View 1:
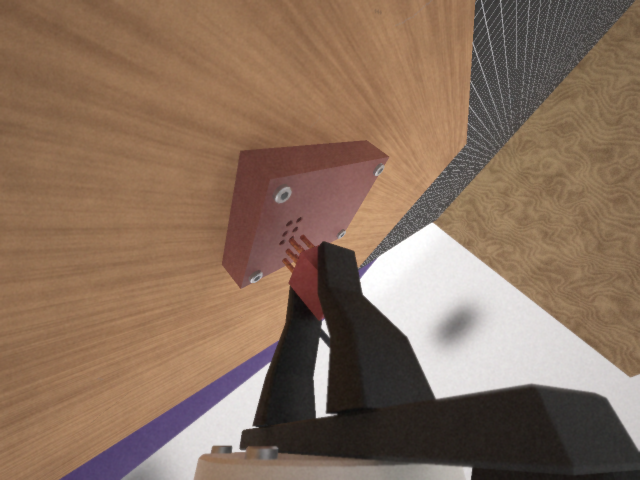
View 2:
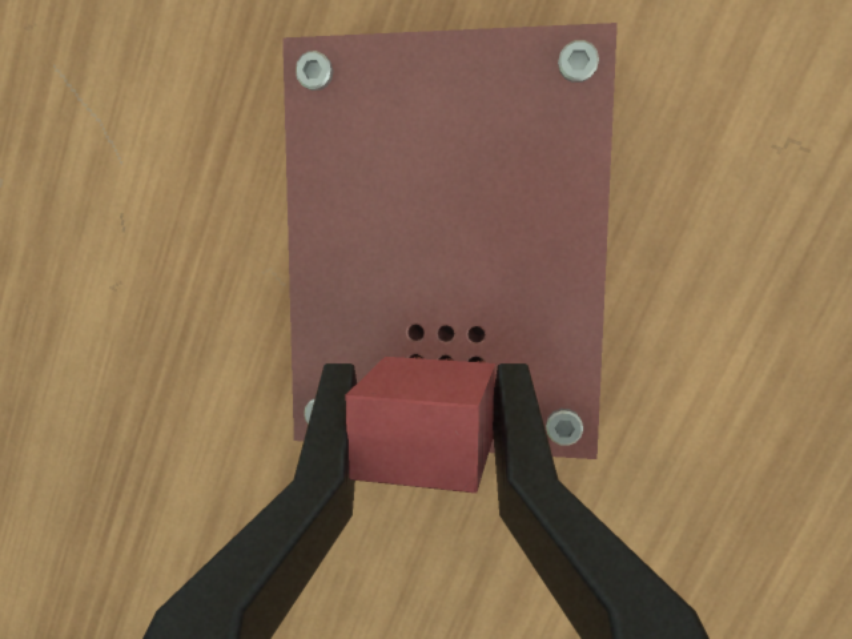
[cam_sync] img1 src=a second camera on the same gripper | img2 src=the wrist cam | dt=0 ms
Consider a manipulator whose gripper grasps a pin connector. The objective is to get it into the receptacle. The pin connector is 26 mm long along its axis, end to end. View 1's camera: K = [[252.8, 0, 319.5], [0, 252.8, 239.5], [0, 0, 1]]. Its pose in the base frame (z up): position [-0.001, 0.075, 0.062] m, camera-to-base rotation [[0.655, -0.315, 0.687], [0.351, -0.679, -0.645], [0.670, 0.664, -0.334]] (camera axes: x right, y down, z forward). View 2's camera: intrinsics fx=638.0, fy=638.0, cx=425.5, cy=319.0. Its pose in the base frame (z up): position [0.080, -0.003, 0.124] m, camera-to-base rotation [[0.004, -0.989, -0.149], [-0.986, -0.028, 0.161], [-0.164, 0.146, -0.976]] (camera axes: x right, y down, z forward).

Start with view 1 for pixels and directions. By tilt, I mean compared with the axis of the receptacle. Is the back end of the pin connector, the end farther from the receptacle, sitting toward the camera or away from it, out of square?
Toward the camera
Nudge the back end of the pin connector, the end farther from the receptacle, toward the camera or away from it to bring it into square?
Away from it
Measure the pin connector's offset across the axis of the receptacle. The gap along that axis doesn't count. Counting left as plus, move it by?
-3.7 mm
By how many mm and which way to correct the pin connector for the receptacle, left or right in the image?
3.7 mm right
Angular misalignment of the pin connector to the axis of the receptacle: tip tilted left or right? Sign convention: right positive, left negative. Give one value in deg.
1
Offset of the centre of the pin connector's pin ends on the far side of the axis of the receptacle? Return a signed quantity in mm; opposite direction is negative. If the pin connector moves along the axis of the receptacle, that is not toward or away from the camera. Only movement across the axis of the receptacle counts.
-1.4
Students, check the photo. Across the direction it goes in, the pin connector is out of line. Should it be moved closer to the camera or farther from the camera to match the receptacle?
Farther
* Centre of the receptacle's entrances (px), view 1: x=290, y=231
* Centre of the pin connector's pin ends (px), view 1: x=292, y=248
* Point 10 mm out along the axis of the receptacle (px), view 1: x=307, y=249
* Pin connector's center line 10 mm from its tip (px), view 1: x=309, y=267
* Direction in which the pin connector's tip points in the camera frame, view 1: [-0.64, -0.65, 0.42]
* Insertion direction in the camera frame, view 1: [-0.67, -0.66, 0.33]
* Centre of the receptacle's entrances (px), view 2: x=445, y=348
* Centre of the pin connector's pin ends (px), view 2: x=449, y=379
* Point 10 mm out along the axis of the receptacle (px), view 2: x=436, y=361
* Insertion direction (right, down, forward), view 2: [0.16, -0.15, 0.98]
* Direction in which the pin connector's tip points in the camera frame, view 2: [0.22, -0.22, 0.95]
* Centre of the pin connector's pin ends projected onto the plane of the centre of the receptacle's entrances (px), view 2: x=453, y=371
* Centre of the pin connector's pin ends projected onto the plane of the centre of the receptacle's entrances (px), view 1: x=282, y=237
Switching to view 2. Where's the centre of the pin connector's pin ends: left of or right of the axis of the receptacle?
Right
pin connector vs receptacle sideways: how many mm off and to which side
1.4 mm, right
